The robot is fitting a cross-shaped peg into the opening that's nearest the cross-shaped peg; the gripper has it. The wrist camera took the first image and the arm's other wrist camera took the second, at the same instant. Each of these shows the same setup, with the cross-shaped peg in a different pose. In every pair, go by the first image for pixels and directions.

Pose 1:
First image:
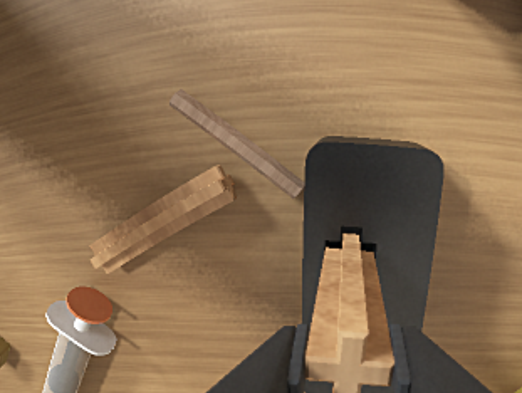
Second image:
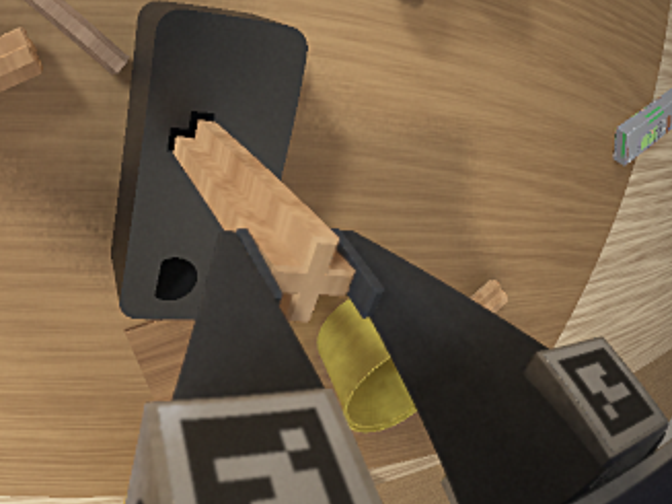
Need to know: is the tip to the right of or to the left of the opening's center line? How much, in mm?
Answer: 0.5 mm left
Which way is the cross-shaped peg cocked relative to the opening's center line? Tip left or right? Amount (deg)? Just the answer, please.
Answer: 0°
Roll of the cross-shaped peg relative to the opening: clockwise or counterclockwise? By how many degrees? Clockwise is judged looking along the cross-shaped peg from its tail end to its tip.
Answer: 2° clockwise

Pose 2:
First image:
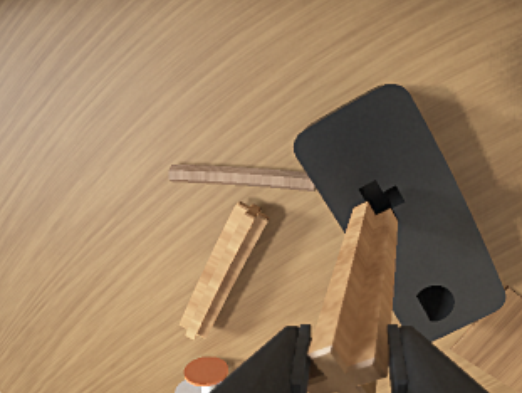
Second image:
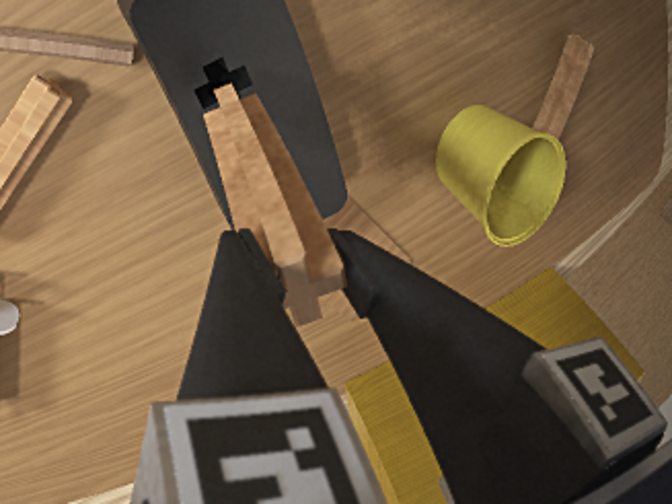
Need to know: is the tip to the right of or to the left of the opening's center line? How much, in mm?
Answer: 3.4 mm left
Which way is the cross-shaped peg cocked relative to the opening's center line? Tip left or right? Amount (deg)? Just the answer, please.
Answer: 8° right
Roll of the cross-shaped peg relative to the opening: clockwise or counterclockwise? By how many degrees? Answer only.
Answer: 1° clockwise
